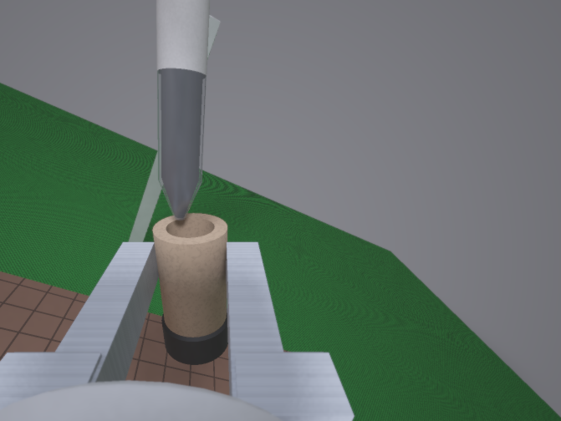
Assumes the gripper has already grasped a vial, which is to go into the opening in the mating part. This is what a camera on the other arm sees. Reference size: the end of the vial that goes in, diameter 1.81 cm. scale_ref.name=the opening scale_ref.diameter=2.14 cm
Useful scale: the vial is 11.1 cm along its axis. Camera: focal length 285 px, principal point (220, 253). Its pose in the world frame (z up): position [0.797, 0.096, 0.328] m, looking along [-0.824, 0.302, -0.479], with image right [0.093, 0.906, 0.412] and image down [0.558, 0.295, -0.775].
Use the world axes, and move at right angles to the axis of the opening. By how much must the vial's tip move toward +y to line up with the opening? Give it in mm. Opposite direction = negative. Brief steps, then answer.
Move to the right ≈ 4.5 mm, along [-0.04, 0.91, 0.40]
Move away from the viewer ≈ -2.3 mm, along [-1.00, -0.01, -0.08]
y: 4.5 × 0.91 + -2.3 × -0.01 = 4.1 mm
Answer: 4.1
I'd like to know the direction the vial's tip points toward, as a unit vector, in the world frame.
[0.21, 0.32, -0.92]
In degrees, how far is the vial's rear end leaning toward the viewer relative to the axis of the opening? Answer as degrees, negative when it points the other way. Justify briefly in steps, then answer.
If it were straight, the vial would be seen about 67° from end-on
It's seen about 75° from end-on
Its rear end leans 75 - 67 = 8° away from the viewer, so its tip points toward the viewer
Answer: -8
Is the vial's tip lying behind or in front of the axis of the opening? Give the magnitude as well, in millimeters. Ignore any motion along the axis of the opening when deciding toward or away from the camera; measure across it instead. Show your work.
Tip at (179, 218), opening at (190, 227)
Gap along the axis ≈ 3.2 mm
Pushed straight in, it lands at (180, 225)
Its miss has a component of 2.1 px away from the viewer
Scale that way ≈ 0.93 px/mm
Offset = 2.1 / 0.93 = 2.3 mm
Answer: 2.3 mm behind
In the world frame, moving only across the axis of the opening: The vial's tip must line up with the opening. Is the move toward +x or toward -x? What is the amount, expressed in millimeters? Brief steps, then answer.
Move to the right ≈ 4.5 mm, along [-0.04, 0.91, 0.40]
Move away from the viewer ≈ -2.3 mm, along [-1.00, -0.01, -0.08]
x: 4.5 × -0.04 + -2.3 × -1.0 = 2.1 mm
Answer: 2.1 mm +x
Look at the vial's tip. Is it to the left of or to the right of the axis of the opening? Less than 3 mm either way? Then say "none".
Left
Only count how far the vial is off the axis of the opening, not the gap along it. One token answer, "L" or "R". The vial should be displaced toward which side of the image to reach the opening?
R
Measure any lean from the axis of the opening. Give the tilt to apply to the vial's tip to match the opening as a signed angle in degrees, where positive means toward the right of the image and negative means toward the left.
+5°
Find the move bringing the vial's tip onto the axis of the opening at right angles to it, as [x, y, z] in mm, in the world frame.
[2.1, 4.2, 2.0]
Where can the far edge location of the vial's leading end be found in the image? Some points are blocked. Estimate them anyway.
(179, 217)
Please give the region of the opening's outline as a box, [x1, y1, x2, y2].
[166, 217, 214, 237]
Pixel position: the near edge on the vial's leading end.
(179, 220)
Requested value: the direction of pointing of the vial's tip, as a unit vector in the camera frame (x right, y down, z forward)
[-0.07, 0.93, 0.36]
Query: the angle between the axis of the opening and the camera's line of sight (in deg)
66
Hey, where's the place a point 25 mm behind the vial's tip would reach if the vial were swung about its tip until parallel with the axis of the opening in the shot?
(175, 160)
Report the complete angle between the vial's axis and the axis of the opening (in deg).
9
